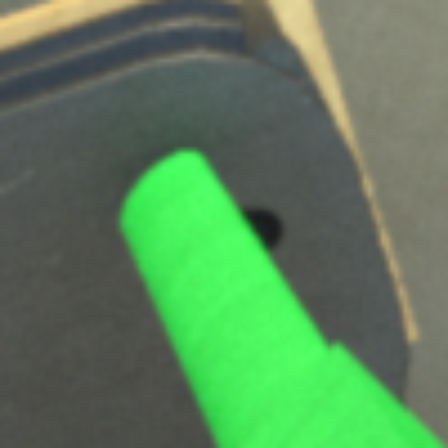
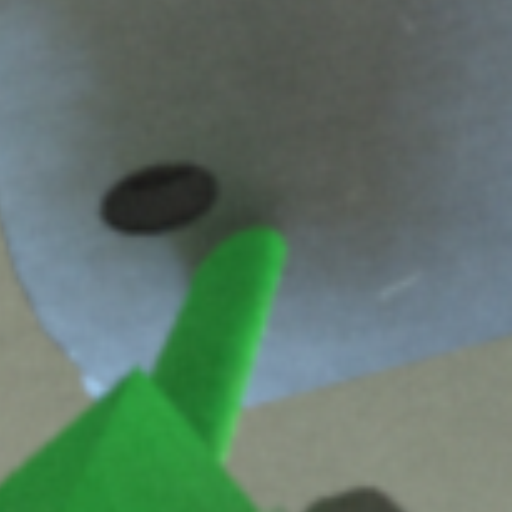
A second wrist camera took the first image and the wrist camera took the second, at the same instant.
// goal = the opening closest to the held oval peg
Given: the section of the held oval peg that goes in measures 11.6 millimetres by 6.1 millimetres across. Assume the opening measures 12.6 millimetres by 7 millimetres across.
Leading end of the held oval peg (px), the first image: x=162, y=193
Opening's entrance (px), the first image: x=231, y=241
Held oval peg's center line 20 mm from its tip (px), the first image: x=203, y=268
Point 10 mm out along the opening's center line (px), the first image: x=237, y=277
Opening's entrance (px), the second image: x=158, y=199
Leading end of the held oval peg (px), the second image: x=237, y=271
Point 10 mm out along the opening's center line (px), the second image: x=160, y=230
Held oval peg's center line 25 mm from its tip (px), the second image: x=204, y=358
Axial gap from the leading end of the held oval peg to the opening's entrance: 1.7 mm
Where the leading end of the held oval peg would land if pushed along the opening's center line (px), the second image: x=236, y=265
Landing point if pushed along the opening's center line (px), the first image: x=162, y=188
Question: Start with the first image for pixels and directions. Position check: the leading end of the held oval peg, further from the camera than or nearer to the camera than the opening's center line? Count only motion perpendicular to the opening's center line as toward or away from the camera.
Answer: Nearer
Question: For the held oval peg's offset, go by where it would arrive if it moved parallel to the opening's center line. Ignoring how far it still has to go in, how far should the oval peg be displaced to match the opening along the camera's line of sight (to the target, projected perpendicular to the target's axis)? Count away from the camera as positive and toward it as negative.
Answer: +7.4 mm
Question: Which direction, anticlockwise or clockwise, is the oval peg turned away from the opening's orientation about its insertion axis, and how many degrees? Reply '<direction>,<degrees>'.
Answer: anticlockwise,26
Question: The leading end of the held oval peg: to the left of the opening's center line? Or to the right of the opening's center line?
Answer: Left
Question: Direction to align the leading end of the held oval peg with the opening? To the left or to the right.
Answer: Right
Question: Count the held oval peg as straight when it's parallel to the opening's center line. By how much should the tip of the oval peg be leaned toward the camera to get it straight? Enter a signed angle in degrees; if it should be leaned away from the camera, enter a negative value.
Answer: -3°
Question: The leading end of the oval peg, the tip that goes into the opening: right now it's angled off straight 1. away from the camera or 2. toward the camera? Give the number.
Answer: 2
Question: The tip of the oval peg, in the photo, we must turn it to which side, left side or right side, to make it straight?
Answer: right
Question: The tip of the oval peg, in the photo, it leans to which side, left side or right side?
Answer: left
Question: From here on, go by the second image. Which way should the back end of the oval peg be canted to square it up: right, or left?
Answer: It should be canted right.
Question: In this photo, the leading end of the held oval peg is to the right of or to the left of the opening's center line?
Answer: Right
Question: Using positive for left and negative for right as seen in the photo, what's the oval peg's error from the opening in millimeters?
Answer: -6.9 mm
